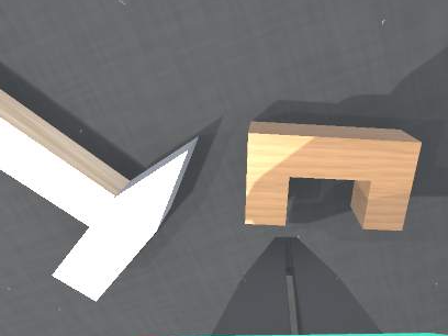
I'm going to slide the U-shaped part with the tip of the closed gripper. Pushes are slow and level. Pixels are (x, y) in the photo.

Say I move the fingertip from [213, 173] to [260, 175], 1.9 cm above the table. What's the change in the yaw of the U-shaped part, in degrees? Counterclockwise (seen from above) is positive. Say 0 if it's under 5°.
0
